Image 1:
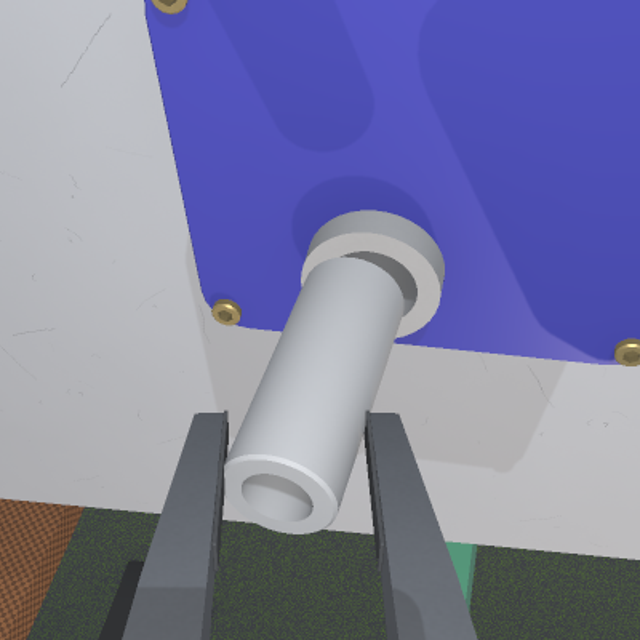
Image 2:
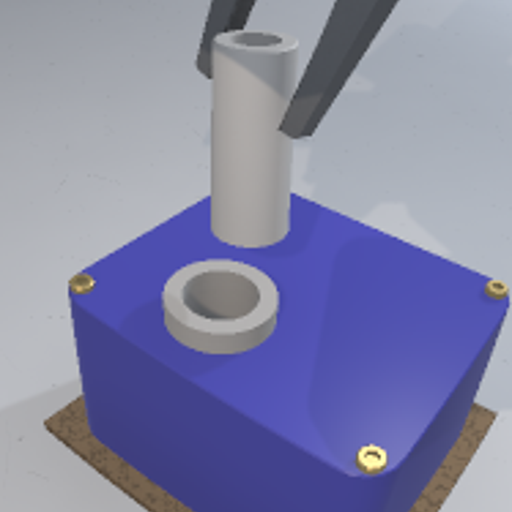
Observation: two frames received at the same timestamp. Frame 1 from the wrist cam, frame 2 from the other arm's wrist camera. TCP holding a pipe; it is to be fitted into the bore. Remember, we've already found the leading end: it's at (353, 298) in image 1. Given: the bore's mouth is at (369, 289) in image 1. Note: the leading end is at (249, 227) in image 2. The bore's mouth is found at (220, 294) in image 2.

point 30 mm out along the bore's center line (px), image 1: (340, 403)
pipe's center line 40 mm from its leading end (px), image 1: (288, 468)
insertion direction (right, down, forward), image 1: [0.22, -0.76, 0.61]
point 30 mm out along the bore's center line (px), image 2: (225, 187)
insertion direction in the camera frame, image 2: [-0.07, 0.88, 0.48]
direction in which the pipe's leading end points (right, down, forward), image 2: [-0.04, 0.91, 0.42]
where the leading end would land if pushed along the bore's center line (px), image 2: (246, 274)
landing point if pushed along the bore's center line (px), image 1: (367, 247)

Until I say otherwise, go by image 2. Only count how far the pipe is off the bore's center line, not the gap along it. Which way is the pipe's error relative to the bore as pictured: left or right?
Right

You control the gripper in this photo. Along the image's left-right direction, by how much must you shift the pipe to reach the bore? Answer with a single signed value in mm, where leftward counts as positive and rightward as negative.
+6.0 mm

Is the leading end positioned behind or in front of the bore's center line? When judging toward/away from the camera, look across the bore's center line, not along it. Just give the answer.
behind

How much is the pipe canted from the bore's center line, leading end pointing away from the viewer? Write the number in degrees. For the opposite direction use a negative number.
-3.9

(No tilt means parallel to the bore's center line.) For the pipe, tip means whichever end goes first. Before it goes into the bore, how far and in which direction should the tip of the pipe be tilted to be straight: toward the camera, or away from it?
3.9° away from the camera
